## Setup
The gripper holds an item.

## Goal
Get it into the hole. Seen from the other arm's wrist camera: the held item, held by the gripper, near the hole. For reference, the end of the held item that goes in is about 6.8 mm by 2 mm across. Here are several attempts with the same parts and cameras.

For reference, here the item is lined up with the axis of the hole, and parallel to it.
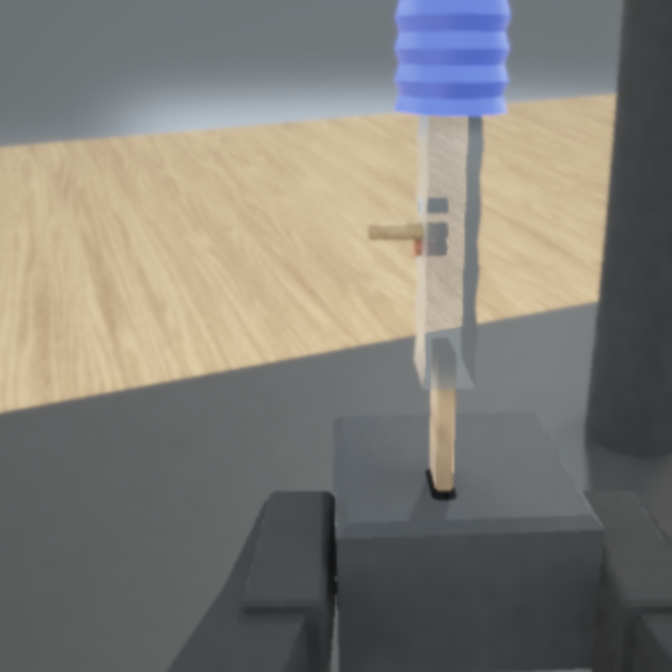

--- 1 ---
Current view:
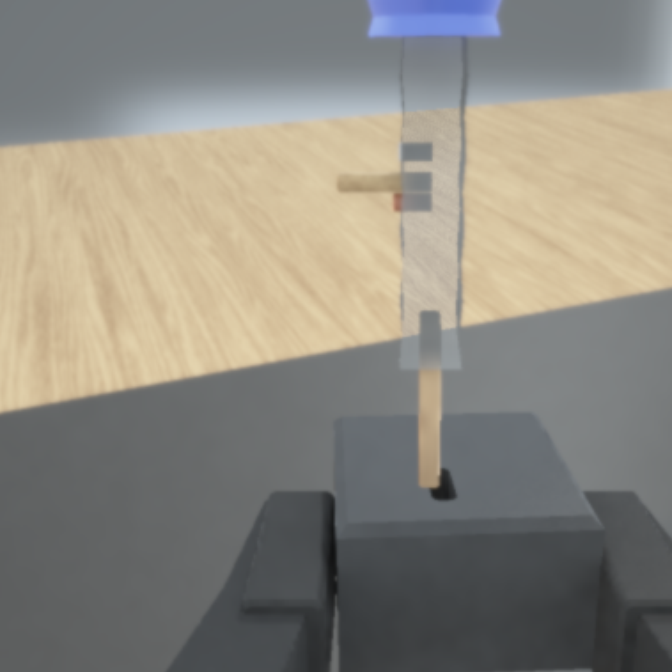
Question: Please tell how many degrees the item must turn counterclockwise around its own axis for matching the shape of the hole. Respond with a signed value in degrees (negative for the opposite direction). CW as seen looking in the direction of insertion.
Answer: 6
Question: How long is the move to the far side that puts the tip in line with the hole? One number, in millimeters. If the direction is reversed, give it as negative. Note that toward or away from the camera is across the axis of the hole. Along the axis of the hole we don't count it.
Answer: 12.2
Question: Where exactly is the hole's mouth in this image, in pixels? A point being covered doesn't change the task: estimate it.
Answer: (440, 483)
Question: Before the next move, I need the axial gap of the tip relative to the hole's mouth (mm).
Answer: 7.9
